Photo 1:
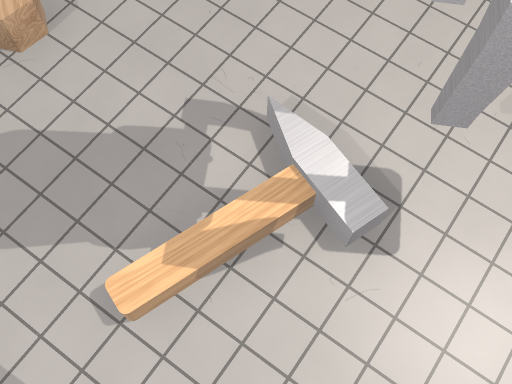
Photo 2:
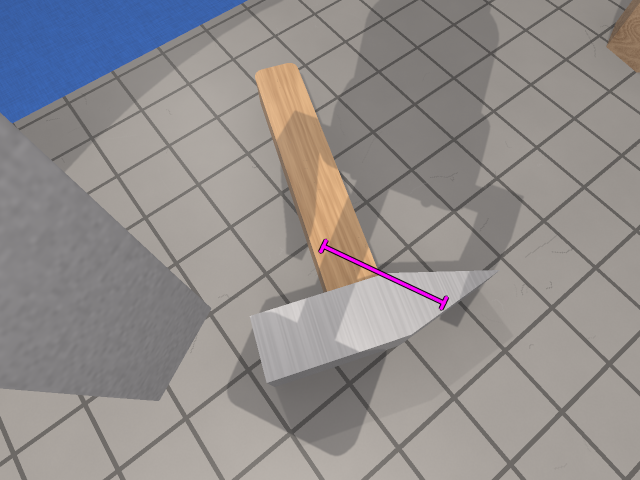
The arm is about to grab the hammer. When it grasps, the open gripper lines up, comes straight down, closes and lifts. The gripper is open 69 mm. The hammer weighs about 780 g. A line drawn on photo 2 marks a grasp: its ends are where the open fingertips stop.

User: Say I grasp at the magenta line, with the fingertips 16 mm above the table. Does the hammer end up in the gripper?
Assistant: No.
